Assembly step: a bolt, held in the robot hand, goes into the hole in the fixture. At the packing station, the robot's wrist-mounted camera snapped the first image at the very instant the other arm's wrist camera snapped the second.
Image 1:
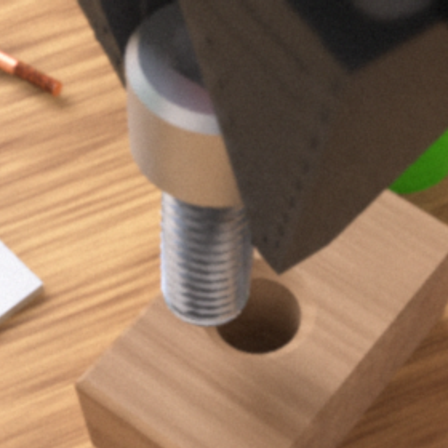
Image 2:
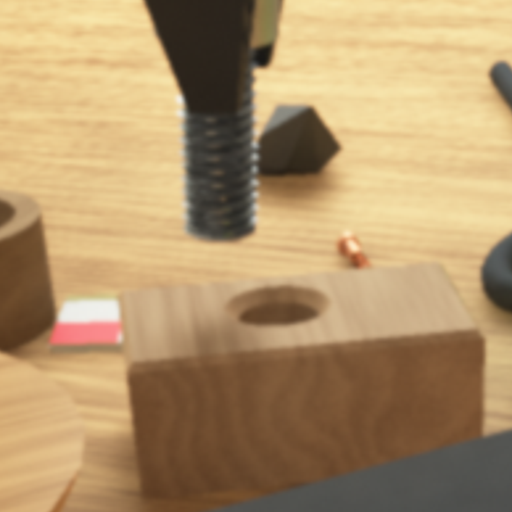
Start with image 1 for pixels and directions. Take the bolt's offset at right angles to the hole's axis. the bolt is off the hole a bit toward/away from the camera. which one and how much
toward, 4.6 mm

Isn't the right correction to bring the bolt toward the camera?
No

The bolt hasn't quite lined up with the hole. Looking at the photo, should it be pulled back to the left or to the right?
It should be pulled back to the right.

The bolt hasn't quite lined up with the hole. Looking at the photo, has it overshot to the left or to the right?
It has overshot to the left.

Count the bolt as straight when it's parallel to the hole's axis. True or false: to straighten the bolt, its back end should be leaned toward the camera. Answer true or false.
true

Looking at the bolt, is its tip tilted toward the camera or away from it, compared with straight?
toward

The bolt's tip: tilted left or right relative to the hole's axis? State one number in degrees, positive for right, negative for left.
-3.1

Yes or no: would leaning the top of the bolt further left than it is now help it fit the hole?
yes
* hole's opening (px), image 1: (257, 308)
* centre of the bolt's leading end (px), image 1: (205, 291)
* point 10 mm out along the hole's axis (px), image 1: (259, 269)
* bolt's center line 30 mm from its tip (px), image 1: (214, 131)
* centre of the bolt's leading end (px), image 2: (220, 231)
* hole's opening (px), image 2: (278, 305)
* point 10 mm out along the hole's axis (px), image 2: (274, 243)
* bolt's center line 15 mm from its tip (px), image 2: (218, 132)
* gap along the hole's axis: 11.7 mm
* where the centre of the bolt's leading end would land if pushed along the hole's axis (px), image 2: (226, 303)
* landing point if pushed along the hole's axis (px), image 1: (207, 335)
